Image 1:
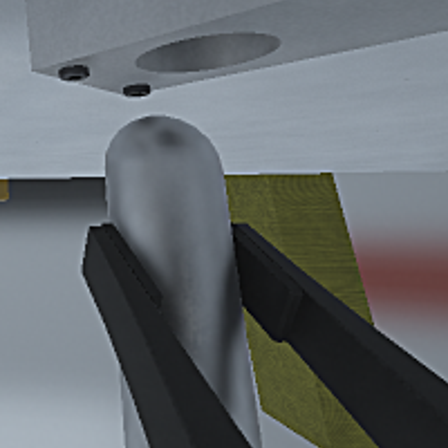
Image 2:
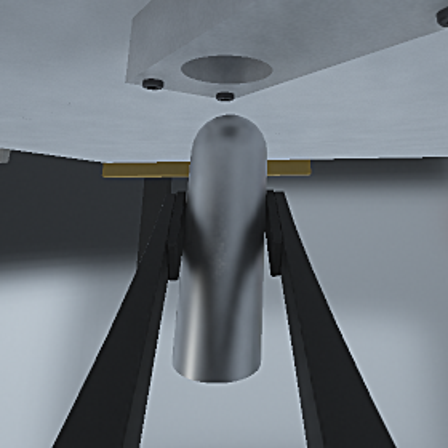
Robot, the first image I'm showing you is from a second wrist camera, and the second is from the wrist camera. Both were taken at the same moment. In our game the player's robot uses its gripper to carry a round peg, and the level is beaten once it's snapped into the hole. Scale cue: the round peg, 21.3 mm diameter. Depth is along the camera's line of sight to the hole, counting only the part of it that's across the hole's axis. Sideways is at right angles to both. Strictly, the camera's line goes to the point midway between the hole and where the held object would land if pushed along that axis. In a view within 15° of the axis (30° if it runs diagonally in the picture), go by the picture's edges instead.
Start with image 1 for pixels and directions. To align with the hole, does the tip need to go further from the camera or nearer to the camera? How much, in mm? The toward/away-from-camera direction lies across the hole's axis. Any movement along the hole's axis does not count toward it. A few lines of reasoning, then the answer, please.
Image 1: tip at x=155, y=117, hole at x=203, y=55
Image 2: tip at x=231, y=115, hole at x=227, y=71
Let g be the gap along the axis, d the offset away from image 1's camera, and s the offset to the right in image 1
s ≈ -9.9 mm
In image 1 it looks 11.2 mm out along the axis: 0.96 g + 0.26 d + 0.01 s = 11.2
In image 2 it looks 1.6 mm across the axis (right is positive): 0.55 d + 0.84 s = 1.6
Solving: g = 6.9 mm, d = 18.0 mm
Final answer: 18.0 mm nearer
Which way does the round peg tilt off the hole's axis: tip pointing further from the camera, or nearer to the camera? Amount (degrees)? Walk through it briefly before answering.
If it were straight, the round peg would be seen about 80° from end-on
It's seen about 80° from end-on
Its rear end leans 80 - 80 = 0°
Final answer: 0°
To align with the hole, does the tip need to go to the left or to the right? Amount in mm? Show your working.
Tip at x=155, y=117, hole at x=203, y=55
Gap along the axis ≈ 6.8 mm
Pushed straight in, it lands at x=150, y=85
Its miss has a component of 57.6 px to the left
Scale that way ≈ 5.83 px/mm
Offset = 57.6 / 5.83 = 9.9 mm
Final answer: 9.9 mm right
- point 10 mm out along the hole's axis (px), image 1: x=215, y=112
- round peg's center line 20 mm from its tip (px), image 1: x=166, y=219
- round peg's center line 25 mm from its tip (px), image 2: x=226, y=208
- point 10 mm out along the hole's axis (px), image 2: x=226, y=112
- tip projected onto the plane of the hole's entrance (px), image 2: x=232, y=92
